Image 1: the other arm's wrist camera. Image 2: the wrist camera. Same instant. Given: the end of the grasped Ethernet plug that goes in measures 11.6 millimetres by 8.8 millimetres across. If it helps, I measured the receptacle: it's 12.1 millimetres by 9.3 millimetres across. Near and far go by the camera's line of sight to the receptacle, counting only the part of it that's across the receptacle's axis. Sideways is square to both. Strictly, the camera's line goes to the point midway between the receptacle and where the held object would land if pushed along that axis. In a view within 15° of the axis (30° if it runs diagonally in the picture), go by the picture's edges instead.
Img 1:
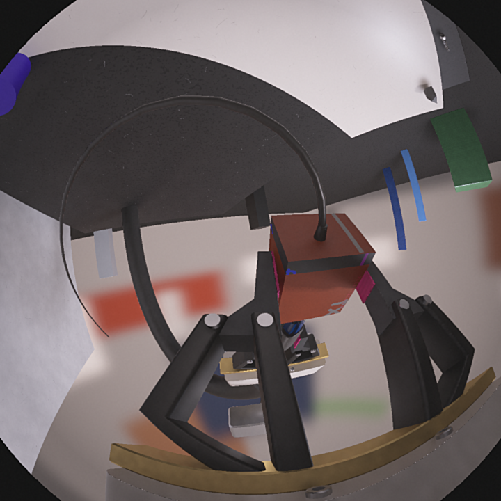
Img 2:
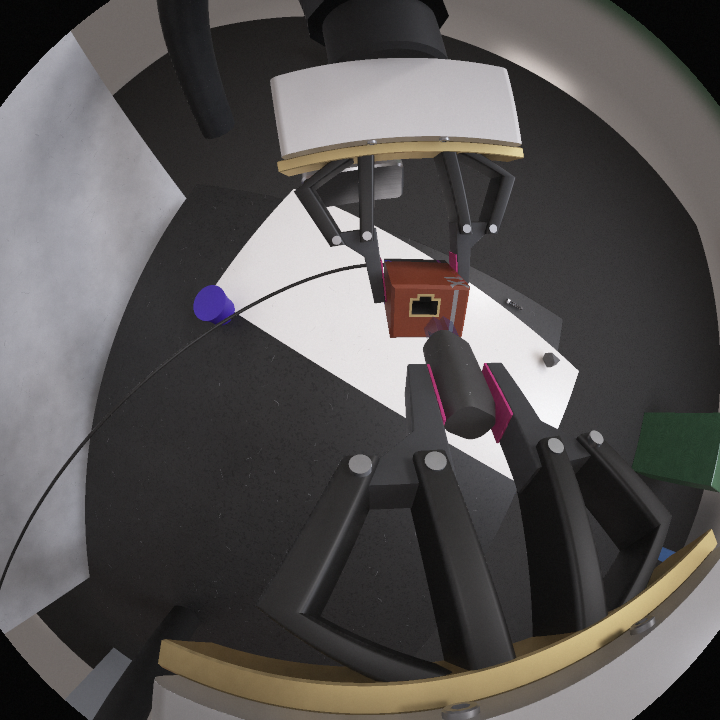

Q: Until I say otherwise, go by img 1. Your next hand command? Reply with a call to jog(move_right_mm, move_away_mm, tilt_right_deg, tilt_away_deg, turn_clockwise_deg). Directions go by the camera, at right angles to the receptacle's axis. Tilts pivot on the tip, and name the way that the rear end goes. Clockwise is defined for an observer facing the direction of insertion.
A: jog(-1.8, -2.4, 3, 1, -29)
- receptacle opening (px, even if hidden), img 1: (298, 304)
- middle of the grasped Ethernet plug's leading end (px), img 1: (297, 316)
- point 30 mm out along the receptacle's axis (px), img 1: (290, 327)
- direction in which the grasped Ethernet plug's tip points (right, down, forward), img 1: [0.04, -0.72, -0.69]
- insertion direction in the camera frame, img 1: [-0.01, -0.72, -0.69]
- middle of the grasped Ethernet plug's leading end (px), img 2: (439, 328)
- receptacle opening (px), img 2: (424, 307)
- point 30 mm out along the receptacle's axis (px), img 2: (440, 342)
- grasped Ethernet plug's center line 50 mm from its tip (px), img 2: (469, 421)
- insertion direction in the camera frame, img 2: [0.00, -0.61, 0.80]
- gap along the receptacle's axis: 17.8 mm
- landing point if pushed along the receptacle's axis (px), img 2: (430, 309)
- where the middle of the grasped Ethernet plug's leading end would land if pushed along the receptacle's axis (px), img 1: (302, 301)
